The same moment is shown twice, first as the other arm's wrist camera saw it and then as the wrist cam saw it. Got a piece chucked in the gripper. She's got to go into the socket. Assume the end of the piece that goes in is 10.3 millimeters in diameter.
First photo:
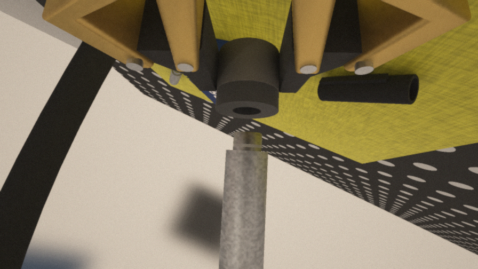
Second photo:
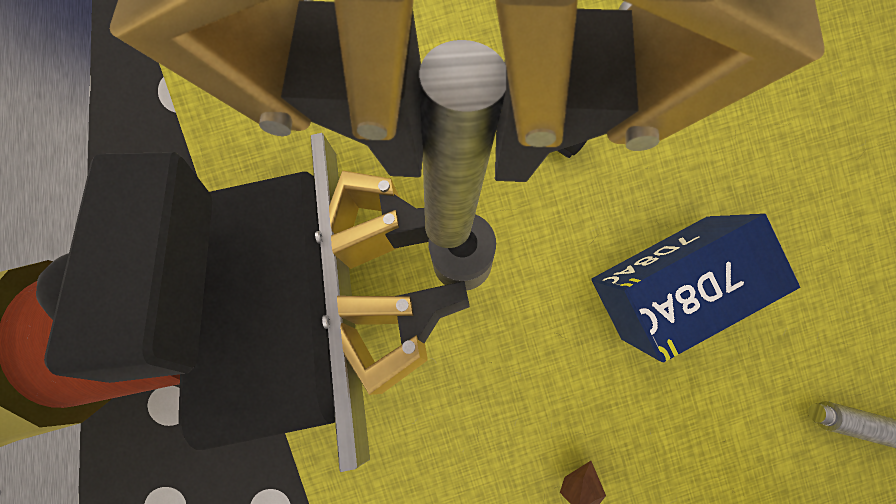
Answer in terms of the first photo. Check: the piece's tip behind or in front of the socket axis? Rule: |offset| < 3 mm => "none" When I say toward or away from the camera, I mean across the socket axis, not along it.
In front
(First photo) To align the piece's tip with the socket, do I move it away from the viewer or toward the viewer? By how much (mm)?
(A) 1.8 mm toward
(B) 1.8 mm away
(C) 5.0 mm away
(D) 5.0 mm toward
C
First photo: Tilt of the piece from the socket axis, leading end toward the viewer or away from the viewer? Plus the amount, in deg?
4 degrees toward
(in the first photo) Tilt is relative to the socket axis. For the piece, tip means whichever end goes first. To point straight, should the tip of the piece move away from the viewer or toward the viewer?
away
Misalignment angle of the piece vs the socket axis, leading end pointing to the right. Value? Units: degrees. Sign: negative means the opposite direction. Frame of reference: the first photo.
1
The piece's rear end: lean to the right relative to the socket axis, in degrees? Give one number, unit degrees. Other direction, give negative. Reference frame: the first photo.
-1
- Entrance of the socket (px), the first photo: (246, 111)
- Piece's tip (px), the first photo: (247, 133)
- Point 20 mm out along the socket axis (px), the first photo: (244, 162)
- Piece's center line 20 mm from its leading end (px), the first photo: (245, 189)
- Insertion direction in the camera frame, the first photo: [0.04, -0.98, 0.18]
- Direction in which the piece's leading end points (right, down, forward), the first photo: [0.06, -0.99, 0.11]
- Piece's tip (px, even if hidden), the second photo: (447, 233)
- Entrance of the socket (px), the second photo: (462, 242)
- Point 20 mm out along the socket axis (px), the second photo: (462, 221)
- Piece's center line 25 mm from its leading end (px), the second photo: (450, 201)
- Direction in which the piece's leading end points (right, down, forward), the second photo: [-0.05, 0.34, 0.94]
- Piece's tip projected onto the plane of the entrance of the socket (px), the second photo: (448, 243)
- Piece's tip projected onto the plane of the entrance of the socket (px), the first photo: (248, 107)
